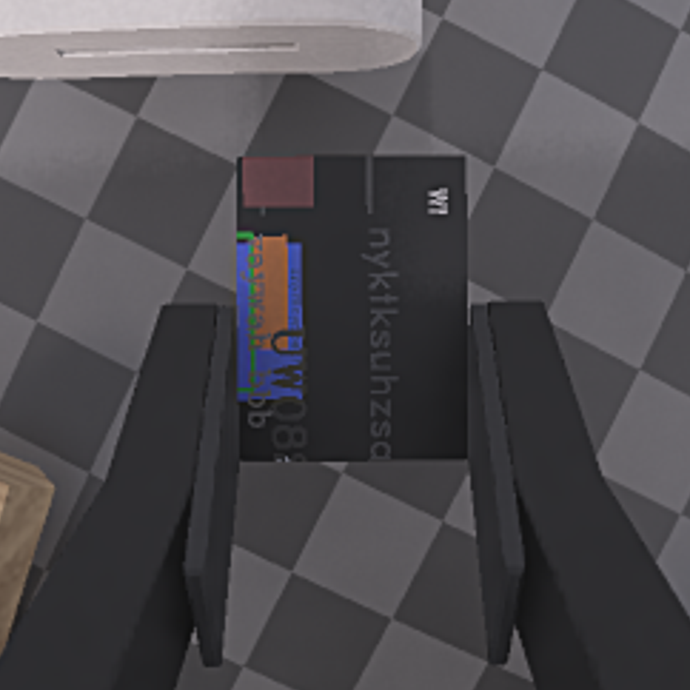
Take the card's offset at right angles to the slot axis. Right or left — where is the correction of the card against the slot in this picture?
Left
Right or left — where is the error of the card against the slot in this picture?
Right
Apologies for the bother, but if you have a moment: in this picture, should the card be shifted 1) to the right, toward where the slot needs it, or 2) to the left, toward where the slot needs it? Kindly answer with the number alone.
2
